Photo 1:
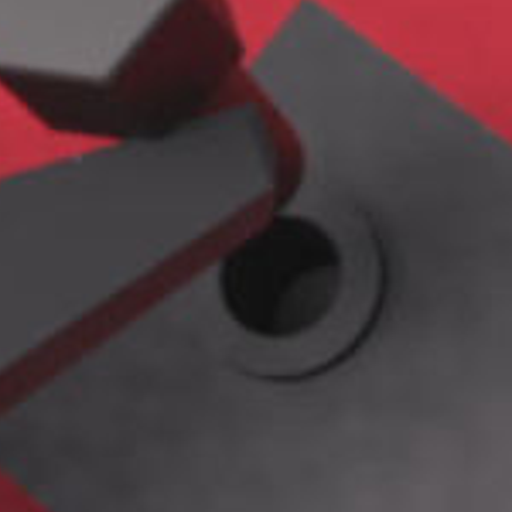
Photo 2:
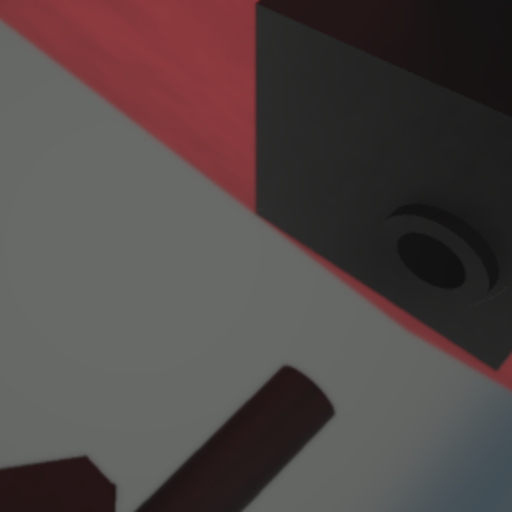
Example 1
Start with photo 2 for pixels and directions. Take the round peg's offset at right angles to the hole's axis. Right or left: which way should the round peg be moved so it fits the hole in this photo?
right
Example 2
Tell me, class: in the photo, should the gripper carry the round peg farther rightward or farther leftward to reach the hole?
It should carry it farther rightward.
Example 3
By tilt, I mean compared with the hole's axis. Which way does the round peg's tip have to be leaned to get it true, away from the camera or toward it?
Away
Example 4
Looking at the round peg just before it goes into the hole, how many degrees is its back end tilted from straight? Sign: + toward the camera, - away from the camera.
-1.7°
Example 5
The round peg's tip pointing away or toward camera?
toward
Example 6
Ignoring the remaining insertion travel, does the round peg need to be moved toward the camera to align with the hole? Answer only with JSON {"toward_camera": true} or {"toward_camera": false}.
{"toward_camera": true}
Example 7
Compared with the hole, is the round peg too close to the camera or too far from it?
Too far
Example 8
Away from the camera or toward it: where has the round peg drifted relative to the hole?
Away from it
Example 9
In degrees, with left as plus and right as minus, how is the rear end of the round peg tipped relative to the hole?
+2.3°
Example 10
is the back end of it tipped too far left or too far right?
left
